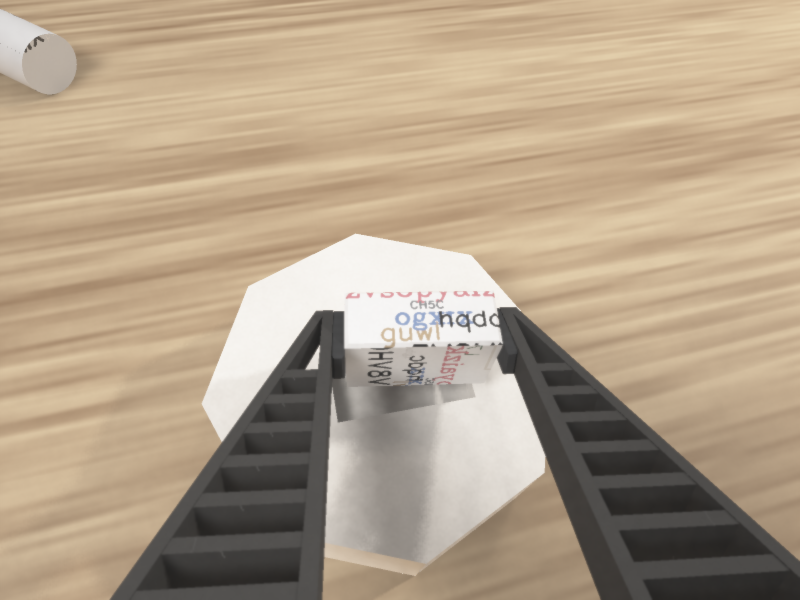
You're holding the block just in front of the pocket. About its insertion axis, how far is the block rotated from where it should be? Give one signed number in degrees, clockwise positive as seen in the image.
+9°

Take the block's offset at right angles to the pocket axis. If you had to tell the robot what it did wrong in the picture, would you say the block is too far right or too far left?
I'd say it's too far right.

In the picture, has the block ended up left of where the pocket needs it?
No

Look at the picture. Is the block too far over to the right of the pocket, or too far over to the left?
right

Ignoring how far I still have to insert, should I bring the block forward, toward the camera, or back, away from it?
I should bring it forward.

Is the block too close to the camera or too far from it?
Too far
